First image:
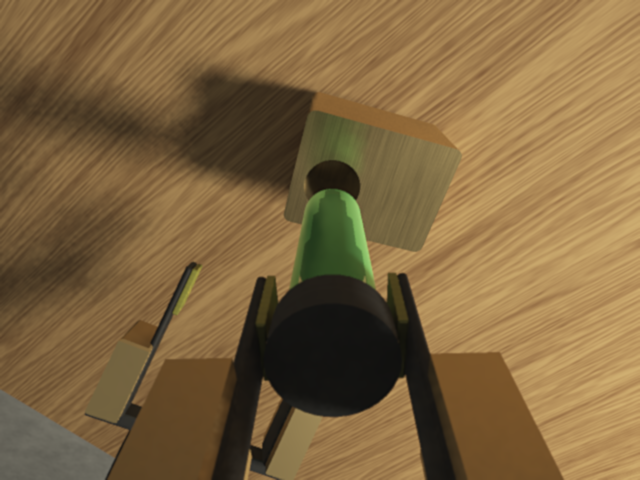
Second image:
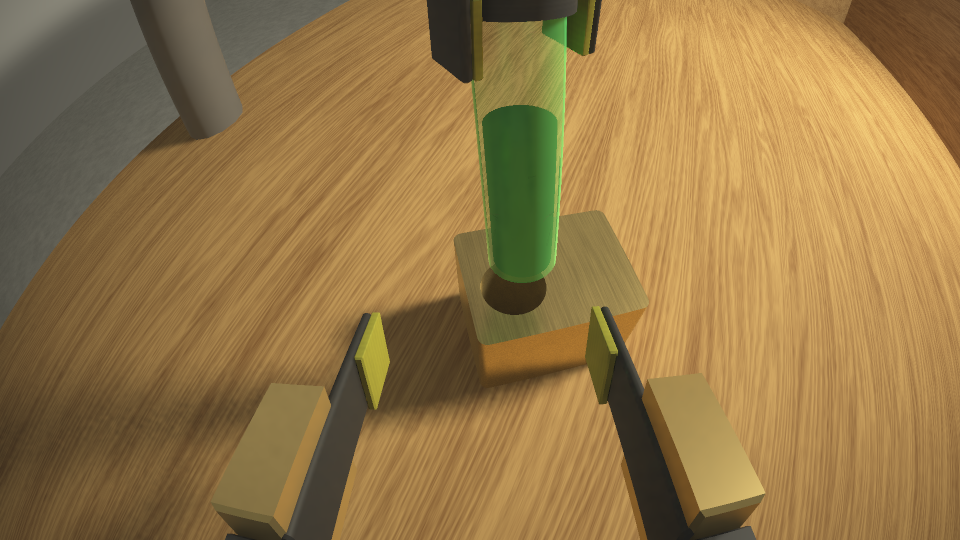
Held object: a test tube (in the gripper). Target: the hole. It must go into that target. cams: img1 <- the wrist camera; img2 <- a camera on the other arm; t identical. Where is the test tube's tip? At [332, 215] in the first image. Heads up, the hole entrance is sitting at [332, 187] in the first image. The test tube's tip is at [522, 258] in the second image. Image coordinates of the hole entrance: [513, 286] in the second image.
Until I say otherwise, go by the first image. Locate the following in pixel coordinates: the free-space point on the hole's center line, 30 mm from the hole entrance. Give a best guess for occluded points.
[332, 211]
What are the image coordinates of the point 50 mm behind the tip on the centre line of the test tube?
[332, 259]
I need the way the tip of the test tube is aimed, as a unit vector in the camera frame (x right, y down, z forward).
[0.01, -0.35, 0.93]
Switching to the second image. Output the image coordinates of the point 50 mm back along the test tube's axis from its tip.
[520, 146]
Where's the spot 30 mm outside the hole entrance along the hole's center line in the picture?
[517, 242]
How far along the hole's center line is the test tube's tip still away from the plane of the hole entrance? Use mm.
25 mm
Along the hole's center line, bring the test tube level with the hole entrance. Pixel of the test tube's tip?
[518, 293]
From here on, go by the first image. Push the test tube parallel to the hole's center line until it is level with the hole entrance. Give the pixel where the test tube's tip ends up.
[331, 195]
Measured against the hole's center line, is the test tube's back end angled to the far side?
No
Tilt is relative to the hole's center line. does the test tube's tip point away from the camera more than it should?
yes
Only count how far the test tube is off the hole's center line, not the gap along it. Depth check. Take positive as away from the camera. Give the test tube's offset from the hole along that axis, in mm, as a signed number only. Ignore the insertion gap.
+4
